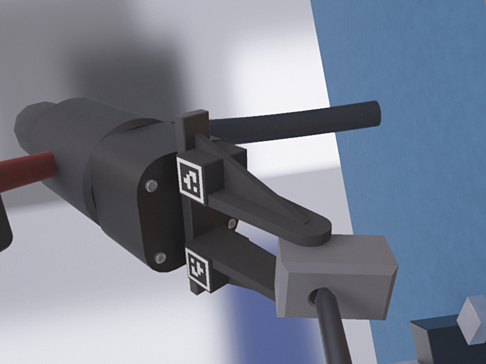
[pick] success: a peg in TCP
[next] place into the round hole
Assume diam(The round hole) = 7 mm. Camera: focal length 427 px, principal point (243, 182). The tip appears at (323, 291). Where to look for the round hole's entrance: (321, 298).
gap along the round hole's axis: 2 mm
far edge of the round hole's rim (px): (322, 306)
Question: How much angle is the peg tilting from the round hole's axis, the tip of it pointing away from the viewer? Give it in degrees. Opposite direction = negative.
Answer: -1
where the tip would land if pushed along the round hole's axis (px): (322, 287)
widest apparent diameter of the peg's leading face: 11 px
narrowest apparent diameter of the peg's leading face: 9 px
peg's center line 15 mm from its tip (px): (331, 329)
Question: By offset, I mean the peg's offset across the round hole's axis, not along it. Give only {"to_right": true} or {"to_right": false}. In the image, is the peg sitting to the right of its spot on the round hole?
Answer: {"to_right": true}
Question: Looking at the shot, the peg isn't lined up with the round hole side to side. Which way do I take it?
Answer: Left
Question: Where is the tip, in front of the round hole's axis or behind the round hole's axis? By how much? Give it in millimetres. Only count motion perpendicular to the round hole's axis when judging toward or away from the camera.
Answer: 4 mm in front
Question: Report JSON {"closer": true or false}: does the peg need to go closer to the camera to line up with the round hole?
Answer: {"closer": false}
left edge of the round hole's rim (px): (309, 300)
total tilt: 1°
